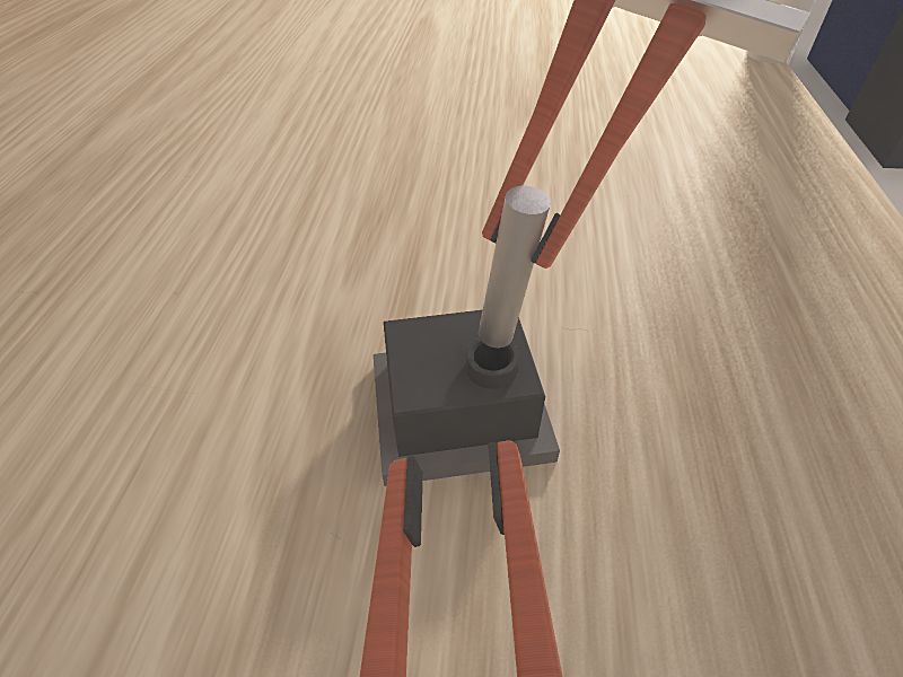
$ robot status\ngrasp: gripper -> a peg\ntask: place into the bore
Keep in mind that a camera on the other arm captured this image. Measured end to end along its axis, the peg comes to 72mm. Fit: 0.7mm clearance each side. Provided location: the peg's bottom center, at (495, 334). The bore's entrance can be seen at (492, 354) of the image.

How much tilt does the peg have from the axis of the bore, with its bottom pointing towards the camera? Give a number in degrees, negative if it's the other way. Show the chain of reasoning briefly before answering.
If it were straight, the peg would be seen about 43° from end-on
It's seen about 40° from end-on
Its back end leans 43 - 40 = 3° nearer to the camera, so its bottom points further from the camera
=> -3
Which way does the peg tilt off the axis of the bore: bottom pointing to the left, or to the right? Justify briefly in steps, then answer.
Bottom at (495, 334)
50 mm back along its center line: (516, 249)
If it were straight, that would be at (501, 242)
The difference has a component of 14.8 px to the right
At about 2.71 px/mm, that's 14.8 / 2.71 = 5.5 mm
Its back end leans asin(5.5 / 50) = 6° that way, so its bottom points to the left
=> left
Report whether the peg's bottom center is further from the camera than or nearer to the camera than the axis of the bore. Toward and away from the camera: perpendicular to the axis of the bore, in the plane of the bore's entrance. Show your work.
Bottom at (495, 334), bore at (492, 354)
Gap along the axis ≈ 7.0 mm
Pushed straight in, it lands at (494, 344)
Its miss has a component of 9.9 px further from the camera
Scale that way ≈ 1.67 px/mm
Offset = 9.9 / 1.67 = 5.9 mm
=> further
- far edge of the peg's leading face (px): (496, 320)
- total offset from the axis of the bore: 5.9 mm
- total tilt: 7 degrees
